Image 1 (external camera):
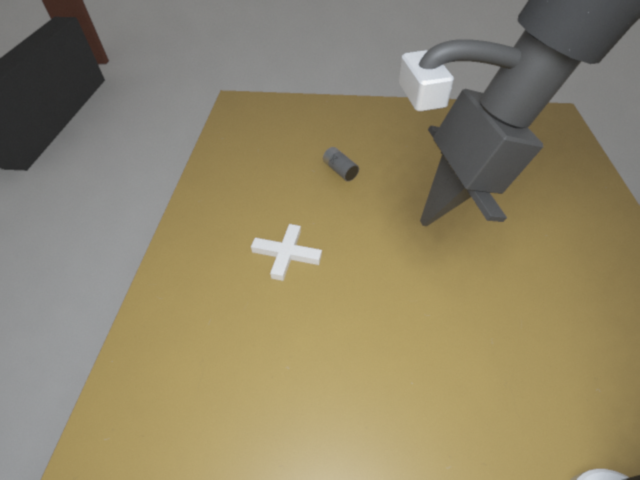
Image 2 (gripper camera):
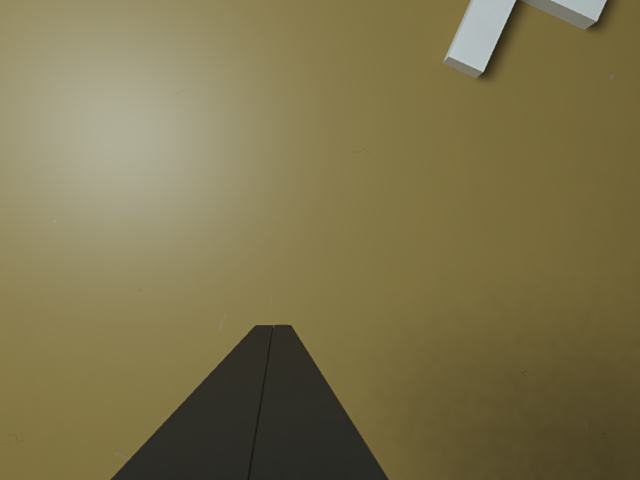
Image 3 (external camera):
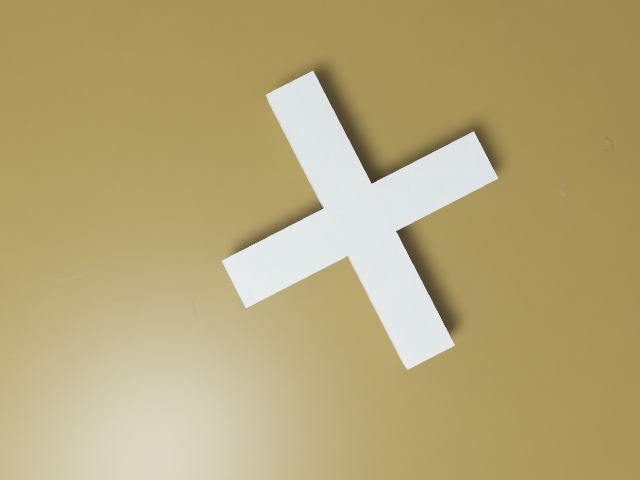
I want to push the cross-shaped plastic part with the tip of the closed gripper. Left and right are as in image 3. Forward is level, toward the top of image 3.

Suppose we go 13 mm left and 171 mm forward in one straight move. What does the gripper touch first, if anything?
Nothing
